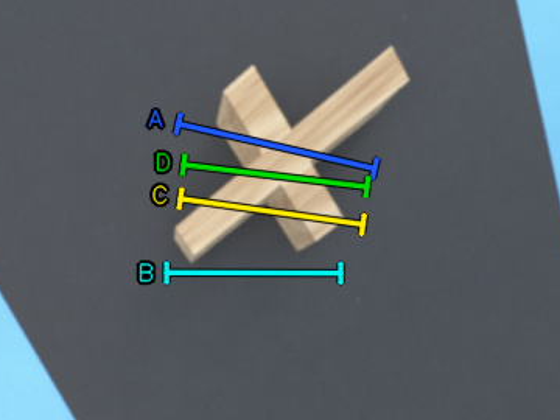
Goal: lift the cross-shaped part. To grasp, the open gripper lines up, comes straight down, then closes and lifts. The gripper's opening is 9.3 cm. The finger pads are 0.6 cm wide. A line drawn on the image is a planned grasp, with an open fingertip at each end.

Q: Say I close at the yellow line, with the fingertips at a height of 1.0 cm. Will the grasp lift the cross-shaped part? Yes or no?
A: Yes
